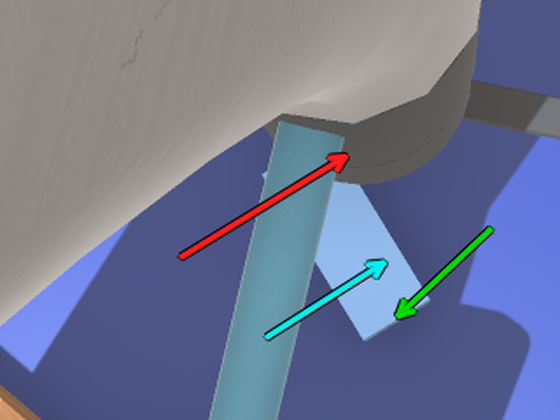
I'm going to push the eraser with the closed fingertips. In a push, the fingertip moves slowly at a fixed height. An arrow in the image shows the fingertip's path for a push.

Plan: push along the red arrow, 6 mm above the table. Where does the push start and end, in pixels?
From [181, 256] to [345, 156]

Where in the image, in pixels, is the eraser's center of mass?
[347, 239]

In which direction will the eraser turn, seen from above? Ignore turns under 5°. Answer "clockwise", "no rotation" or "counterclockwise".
clockwise
